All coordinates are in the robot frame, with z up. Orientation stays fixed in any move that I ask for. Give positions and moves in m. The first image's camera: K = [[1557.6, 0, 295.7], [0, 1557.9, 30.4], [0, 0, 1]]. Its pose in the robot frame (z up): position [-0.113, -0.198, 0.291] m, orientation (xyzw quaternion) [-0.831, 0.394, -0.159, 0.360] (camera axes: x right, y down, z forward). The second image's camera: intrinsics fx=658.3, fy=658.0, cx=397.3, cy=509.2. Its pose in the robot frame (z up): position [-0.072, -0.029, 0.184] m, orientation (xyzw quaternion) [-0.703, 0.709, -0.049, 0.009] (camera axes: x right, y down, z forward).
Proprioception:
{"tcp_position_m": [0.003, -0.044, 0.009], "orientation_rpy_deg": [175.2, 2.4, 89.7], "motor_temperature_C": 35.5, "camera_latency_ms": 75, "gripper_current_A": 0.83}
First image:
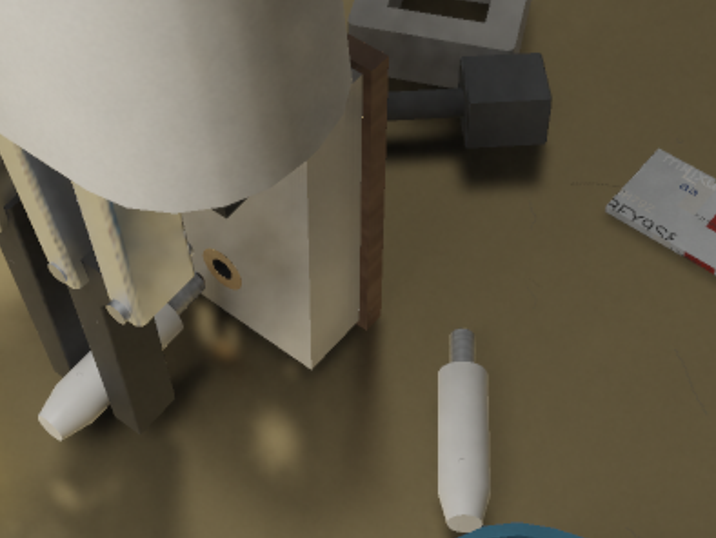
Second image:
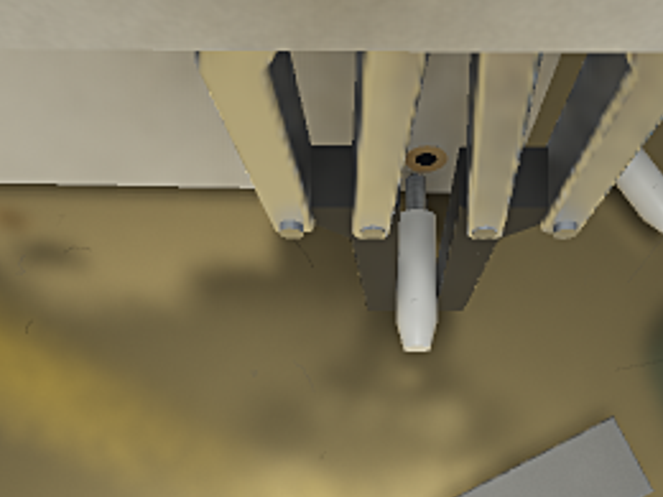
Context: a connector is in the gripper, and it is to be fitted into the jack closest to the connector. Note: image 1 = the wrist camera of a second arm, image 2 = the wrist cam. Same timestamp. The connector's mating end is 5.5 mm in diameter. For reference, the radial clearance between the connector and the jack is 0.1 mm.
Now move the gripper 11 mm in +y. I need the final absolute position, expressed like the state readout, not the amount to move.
[0.003, -0.033, 0.009]
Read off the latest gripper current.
0.83 A
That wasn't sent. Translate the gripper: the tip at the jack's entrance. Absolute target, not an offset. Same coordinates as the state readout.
[0.008, -0.047, 0.009]
